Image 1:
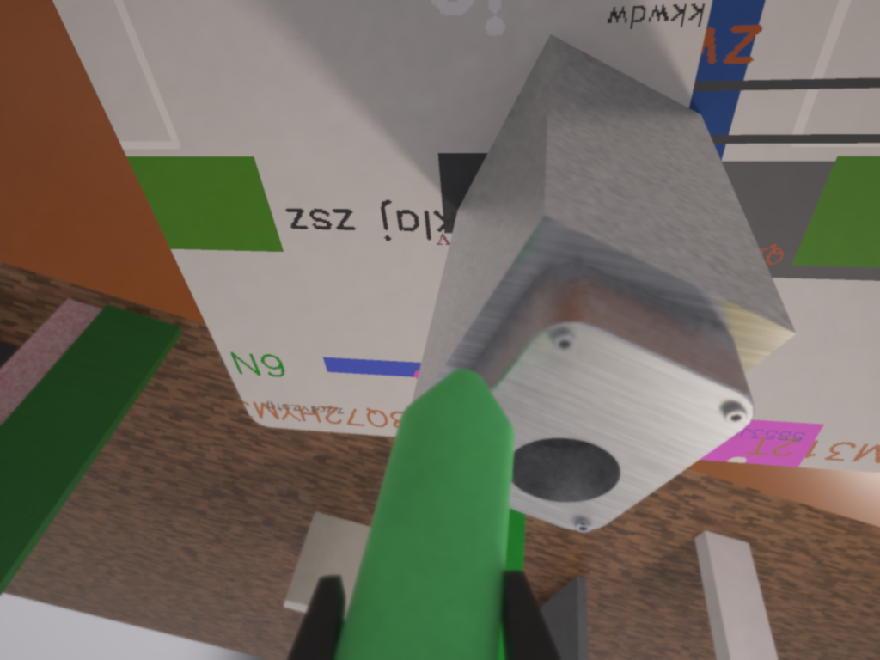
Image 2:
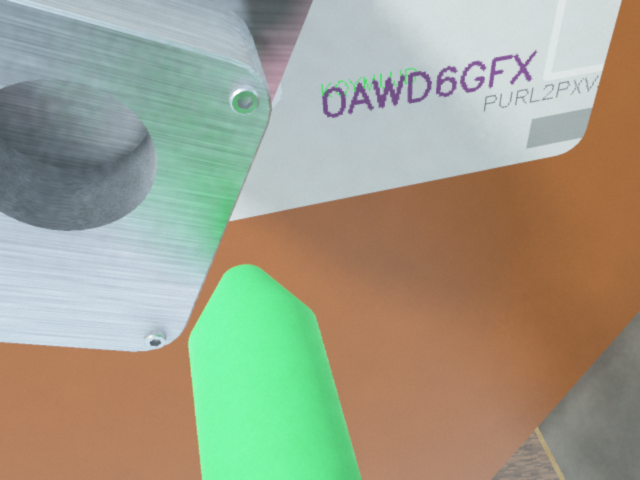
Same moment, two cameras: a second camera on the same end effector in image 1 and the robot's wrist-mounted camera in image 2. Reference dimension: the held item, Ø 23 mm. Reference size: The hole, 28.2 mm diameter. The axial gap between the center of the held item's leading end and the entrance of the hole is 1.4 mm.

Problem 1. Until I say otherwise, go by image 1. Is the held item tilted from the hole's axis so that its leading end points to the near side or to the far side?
far side

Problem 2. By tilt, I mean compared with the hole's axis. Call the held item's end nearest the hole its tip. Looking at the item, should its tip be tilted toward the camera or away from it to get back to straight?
toward

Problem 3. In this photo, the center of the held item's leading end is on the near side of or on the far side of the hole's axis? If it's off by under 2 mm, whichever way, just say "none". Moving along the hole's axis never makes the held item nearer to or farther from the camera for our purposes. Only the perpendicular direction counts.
near side

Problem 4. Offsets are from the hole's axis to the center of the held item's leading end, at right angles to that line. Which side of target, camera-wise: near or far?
Near.

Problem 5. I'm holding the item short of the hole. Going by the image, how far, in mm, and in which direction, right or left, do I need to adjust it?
23.6 mm, right

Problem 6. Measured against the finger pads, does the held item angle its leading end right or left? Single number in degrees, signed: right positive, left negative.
11

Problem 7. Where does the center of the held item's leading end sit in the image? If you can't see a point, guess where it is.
(465, 383)

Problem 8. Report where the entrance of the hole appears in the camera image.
(562, 472)

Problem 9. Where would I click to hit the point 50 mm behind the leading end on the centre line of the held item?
(424, 618)

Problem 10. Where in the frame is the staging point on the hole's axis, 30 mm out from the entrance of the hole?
(562, 592)

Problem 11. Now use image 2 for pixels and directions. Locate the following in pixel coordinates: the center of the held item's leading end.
(243, 279)

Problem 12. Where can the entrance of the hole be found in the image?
(62, 162)

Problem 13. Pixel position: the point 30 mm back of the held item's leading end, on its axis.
(270, 419)

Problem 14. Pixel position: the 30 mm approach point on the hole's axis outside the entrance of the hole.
(44, 308)

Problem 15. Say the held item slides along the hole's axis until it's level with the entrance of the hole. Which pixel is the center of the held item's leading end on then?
(242, 274)

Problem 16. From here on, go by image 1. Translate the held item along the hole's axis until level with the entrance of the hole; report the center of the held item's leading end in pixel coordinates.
(465, 378)
